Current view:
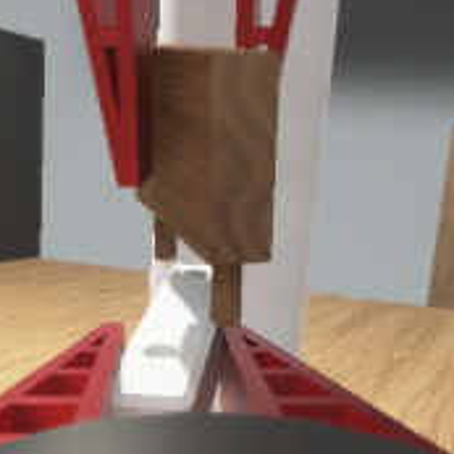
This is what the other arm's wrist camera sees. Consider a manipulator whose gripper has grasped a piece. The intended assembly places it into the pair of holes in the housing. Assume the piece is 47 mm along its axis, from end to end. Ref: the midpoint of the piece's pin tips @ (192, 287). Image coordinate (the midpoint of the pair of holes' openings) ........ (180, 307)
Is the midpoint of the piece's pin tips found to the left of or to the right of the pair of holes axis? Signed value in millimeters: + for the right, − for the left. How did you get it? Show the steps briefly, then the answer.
Leading end at (192, 287), pair of holes at (180, 307)
Gap along the axis ≈ 2.9 mm
Pushed straight in, it lands at (192, 300)
Its miss has a component of 11.7 px to the right
Scale that way ≈ 4.74 px/mm
Offset = 11.7 / 4.74 = 2.5 mm
Answer: +2.5

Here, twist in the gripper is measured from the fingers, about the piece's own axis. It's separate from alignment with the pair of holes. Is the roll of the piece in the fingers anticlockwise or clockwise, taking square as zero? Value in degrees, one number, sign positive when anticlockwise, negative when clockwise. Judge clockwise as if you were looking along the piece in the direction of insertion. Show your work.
Across its leading end, its midline runs from (179, 288) to (204, 286)
Square in the fingers, that would run from (179, 286) to (204, 287)
So it's rolled about 24° anticlockwise
Answer: +24

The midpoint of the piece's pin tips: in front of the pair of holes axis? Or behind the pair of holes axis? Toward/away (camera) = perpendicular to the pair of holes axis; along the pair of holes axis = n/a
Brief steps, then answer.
Leading end at (192, 287), pair of holes at (180, 307)
Gap along the axis ≈ 2.9 mm
Pushed straight in, it lands at (192, 300)
Its miss has a component of 7.3 px away from the viewer
Scale that way ≈ 1.6 px/mm
Offset = 7.3 / 1.6 = 4.6 mm
Answer: Behind

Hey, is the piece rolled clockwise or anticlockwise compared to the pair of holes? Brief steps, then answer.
Across its leading end, its midline runs from (179, 288) to (204, 286)
Matched to the pair of holes, that would run from (179, 286) to (204, 287)
So it's rolled about 24° anticlockwise
Answer: Anticlockwise

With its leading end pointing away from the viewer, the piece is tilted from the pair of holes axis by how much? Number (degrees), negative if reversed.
-1
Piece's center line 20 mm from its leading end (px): (192, 192)
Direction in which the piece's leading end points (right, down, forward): [0.01, 0.92, 0.40]
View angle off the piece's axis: 73°
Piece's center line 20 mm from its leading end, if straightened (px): (191, 192)
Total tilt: 1°
